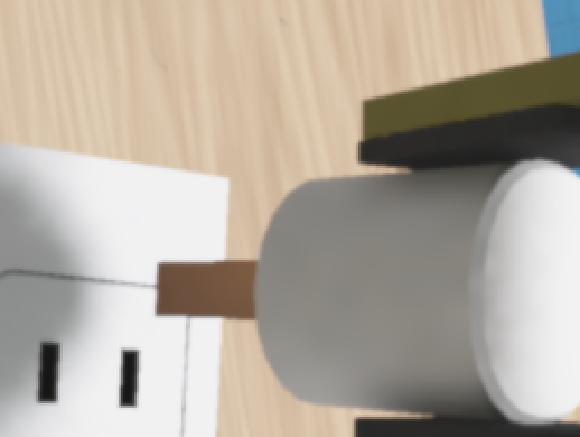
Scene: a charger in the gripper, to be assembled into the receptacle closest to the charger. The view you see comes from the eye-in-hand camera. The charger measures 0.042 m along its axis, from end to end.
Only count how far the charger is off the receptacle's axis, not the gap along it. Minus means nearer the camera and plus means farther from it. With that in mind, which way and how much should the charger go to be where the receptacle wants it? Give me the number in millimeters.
-1.9 mm
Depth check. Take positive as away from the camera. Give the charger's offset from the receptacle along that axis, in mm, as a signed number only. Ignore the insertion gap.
+1.9
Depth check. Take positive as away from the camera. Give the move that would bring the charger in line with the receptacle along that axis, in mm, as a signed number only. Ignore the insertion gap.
-1.9
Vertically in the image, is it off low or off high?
High
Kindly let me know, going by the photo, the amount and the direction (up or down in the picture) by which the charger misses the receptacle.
Up, 10.4 mm
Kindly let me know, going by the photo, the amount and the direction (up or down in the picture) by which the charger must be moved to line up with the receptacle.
Down, 10.4 mm
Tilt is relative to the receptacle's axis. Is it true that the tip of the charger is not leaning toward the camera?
No
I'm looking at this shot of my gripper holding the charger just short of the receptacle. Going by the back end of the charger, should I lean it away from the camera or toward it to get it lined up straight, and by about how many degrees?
Toward the camera, 11°
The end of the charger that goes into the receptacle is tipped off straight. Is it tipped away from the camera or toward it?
toward
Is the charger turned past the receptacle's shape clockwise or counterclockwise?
counterclockwise
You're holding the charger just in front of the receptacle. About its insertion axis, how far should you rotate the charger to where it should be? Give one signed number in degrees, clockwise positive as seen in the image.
+3°
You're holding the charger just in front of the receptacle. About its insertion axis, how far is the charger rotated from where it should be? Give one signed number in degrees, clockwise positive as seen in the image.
-3°
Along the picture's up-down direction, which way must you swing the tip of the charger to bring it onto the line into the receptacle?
Downward
